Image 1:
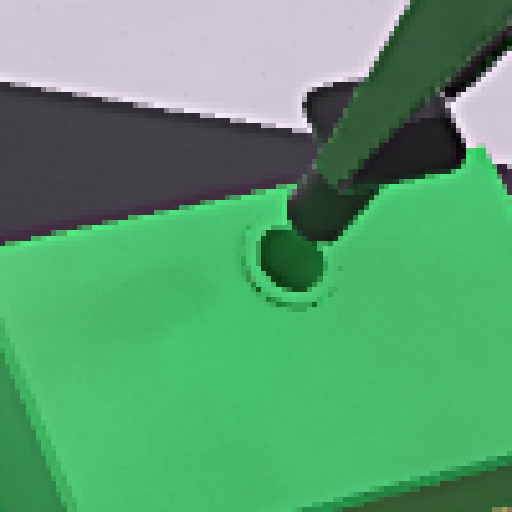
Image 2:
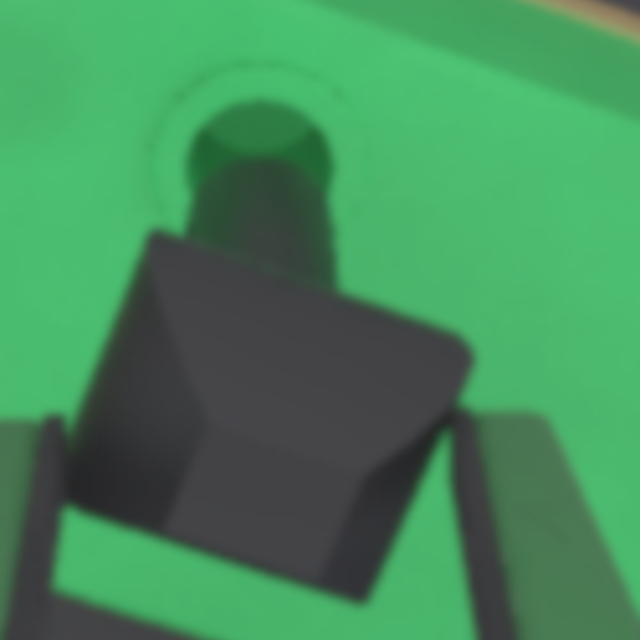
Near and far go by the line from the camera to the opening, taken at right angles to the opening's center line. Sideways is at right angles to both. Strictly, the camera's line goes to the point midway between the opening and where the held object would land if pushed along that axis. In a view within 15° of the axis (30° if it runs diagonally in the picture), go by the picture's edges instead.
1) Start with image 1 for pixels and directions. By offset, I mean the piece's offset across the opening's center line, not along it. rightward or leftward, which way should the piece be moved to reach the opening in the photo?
rightward
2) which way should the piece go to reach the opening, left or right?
right
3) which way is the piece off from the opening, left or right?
left
